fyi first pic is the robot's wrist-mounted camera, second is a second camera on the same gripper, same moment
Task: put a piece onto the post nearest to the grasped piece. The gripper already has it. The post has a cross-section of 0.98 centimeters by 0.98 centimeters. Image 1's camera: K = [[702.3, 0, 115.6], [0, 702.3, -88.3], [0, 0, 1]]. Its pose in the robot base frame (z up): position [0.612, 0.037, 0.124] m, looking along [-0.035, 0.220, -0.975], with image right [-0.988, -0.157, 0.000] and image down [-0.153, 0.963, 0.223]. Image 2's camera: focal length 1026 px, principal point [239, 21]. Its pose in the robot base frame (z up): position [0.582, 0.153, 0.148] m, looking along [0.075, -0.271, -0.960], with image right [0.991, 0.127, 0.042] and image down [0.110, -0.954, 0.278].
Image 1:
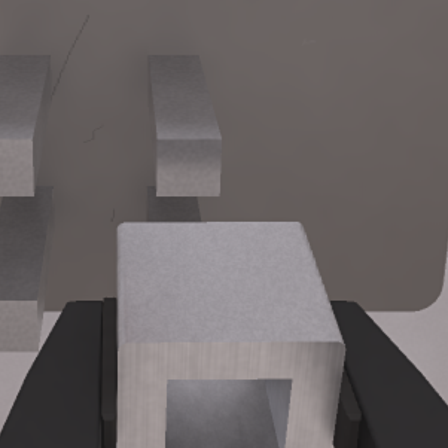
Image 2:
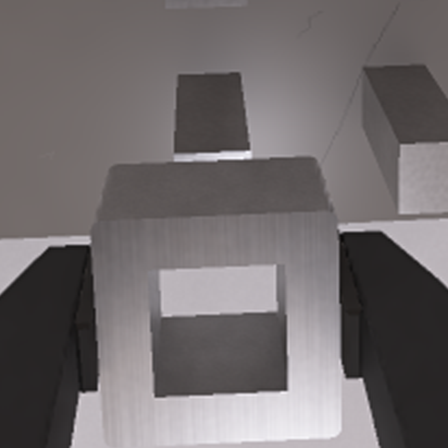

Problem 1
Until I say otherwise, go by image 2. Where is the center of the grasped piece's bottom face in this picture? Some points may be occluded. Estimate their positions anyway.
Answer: [217, 259]

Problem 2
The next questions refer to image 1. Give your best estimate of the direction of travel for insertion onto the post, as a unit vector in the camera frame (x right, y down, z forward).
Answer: [0.00, -0.22, 0.97]

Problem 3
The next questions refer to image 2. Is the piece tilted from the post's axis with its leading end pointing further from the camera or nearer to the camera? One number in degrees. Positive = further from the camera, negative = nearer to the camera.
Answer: 6

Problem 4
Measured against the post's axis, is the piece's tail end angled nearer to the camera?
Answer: yes

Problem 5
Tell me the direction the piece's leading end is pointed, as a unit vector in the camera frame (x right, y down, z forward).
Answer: [-0.03, -0.18, 0.98]

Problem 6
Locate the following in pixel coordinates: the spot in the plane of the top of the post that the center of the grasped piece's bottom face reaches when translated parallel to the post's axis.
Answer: [213, 170]

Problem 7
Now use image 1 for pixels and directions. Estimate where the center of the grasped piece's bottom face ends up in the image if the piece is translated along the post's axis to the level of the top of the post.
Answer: [187, 182]

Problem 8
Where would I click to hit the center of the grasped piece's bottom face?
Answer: [206, 292]

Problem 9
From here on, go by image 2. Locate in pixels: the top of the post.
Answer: [213, 188]

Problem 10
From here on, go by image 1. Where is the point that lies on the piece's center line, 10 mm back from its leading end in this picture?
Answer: [218, 368]

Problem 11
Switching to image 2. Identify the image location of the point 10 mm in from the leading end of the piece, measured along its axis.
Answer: [218, 302]

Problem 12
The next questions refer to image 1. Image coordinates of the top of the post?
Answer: [188, 168]

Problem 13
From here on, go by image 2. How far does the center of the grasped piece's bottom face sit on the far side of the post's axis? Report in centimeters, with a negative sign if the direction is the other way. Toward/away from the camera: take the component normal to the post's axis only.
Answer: -0.25

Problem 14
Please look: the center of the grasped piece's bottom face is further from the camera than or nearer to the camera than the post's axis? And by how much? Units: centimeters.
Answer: 0.25 cm nearer

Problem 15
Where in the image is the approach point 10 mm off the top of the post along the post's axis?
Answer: [215, 225]

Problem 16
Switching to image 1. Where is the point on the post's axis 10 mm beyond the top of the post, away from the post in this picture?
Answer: [196, 209]

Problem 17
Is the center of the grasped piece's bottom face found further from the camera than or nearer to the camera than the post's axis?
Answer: further
